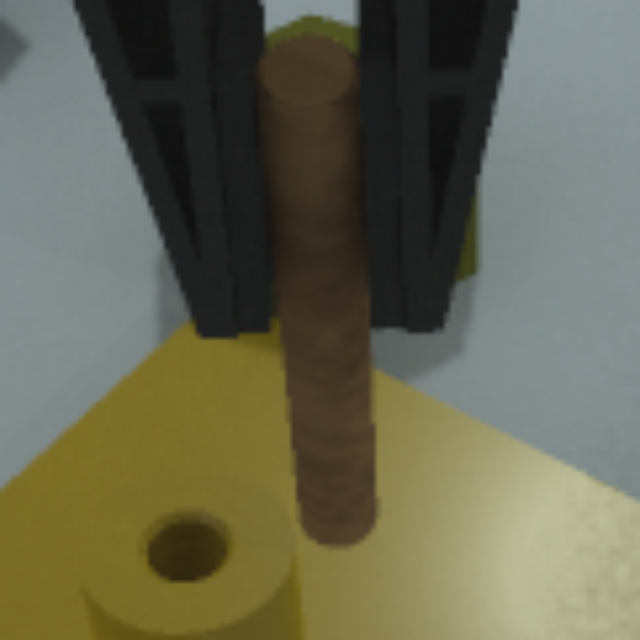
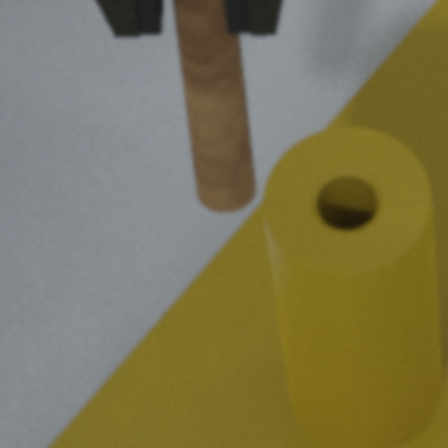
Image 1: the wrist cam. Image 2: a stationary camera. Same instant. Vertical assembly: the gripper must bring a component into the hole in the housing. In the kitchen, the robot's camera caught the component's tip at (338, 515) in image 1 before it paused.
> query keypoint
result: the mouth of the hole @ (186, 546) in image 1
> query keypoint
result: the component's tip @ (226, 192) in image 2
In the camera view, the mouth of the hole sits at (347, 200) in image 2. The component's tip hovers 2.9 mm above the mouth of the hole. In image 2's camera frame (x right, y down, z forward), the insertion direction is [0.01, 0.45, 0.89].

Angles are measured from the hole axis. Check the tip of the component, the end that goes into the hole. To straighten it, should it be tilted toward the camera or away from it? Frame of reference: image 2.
Away from it
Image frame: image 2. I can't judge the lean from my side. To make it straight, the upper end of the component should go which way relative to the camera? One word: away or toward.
toward
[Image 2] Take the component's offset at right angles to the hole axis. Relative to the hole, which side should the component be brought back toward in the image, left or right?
Right
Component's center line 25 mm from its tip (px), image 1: (327, 359)
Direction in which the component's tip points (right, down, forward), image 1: [-0.01, 0.52, 0.86]
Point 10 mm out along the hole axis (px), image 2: (342, 156)
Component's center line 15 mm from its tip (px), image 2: (216, 104)
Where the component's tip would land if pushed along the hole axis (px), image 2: (228, 205)
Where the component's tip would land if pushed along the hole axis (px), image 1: (339, 537)
